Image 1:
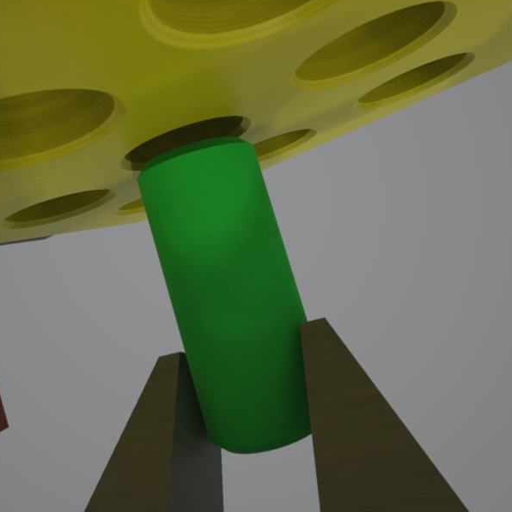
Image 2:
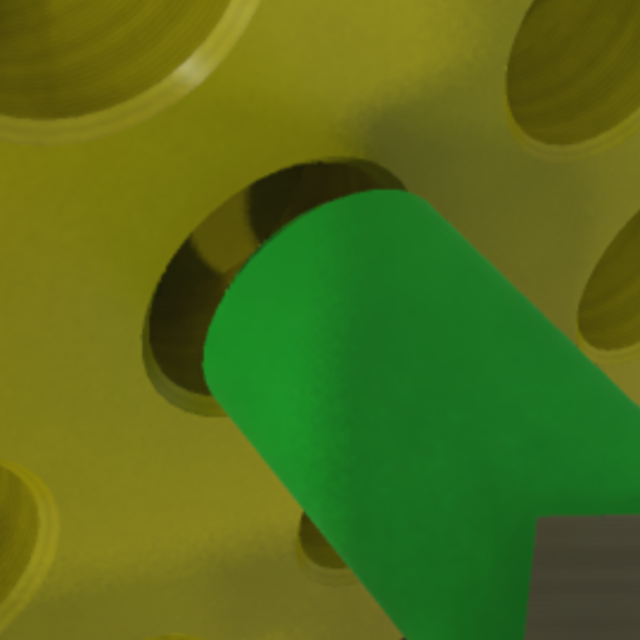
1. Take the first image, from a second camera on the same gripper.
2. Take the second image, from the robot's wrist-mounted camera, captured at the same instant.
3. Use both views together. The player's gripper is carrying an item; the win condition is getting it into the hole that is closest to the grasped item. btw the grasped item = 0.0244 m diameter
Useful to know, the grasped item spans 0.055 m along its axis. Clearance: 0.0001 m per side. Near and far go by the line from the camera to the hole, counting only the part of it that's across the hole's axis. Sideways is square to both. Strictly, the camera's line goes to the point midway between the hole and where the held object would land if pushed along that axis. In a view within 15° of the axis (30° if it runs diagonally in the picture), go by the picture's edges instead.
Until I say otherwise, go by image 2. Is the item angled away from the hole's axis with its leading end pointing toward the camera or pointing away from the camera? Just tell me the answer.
Toward

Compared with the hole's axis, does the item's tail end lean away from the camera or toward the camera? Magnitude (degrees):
Away, 3°

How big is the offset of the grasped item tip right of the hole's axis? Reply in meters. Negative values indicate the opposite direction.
0.0018

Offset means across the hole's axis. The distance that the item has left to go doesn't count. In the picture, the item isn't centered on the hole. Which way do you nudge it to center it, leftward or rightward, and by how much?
Leftward, 1.8 mm
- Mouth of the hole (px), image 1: (186, 145)
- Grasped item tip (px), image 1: (193, 154)
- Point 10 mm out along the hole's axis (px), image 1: (202, 192)
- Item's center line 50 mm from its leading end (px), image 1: (265, 401)
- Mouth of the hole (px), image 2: (287, 291)
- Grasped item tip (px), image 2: (318, 292)
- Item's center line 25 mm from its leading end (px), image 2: (496, 489)
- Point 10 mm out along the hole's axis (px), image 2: (352, 361)
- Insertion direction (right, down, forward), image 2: [-0.63, -0.54, 0.56]
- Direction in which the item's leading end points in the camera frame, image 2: [-0.63, -0.57, 0.52]
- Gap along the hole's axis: 0.0019 m
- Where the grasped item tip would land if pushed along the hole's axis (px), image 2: (306, 280)
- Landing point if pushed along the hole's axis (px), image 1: (190, 146)
